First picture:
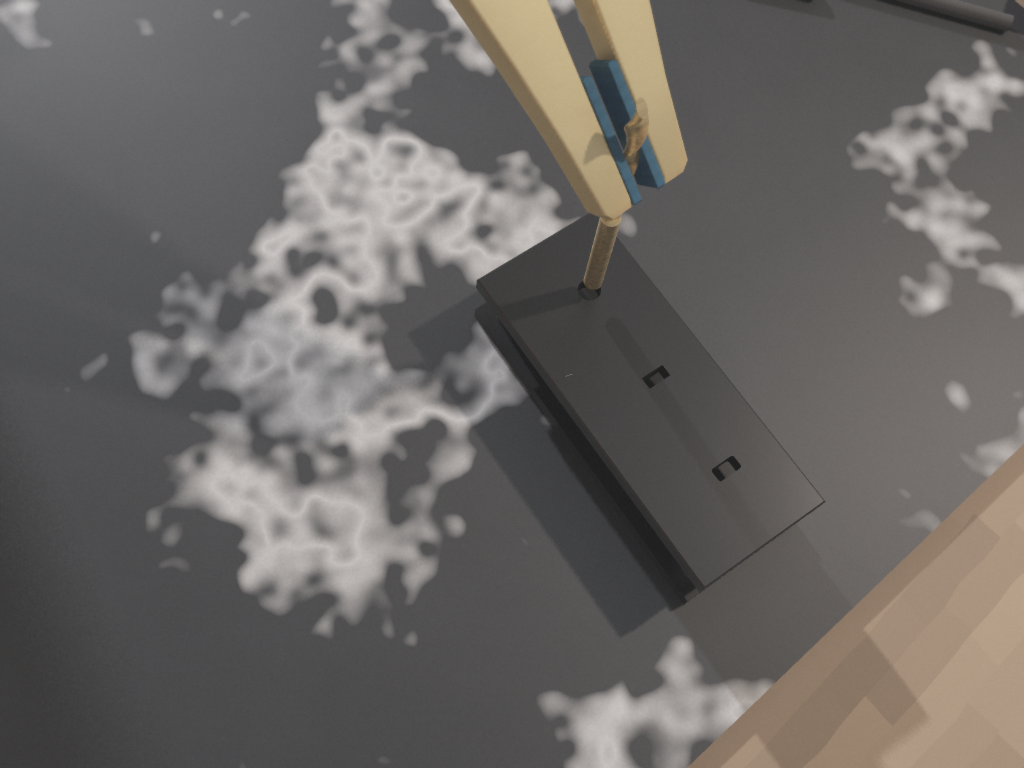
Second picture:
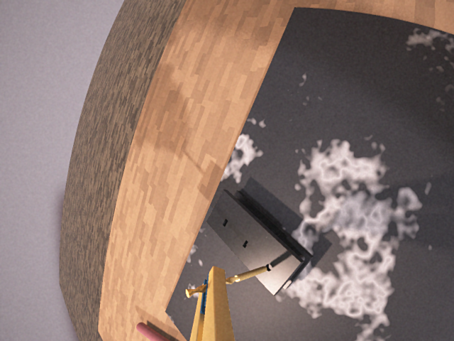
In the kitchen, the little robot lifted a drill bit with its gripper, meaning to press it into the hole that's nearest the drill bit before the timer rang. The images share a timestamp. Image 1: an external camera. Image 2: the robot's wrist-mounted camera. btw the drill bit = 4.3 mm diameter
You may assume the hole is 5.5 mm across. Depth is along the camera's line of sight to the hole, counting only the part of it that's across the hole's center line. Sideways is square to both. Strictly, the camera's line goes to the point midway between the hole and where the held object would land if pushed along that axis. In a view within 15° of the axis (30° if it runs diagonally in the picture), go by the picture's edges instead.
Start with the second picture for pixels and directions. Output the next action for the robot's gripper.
It's lined up and straight, so guide it straight in.
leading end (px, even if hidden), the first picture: (592, 281)
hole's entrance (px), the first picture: (589, 289)
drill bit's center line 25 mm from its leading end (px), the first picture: (607, 229)
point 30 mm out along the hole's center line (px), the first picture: (606, 228)
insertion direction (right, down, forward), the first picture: [-0.05, 0.34, 0.94]
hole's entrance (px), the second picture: (268, 267)
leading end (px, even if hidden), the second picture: (264, 268)
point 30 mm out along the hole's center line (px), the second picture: (242, 277)
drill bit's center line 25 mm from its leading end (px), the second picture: (242, 276)
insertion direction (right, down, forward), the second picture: [0.66, 0.12, 0.74]
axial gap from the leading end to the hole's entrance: 4.7 mm
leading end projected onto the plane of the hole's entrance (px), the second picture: (268, 267)
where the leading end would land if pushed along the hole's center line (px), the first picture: (590, 290)
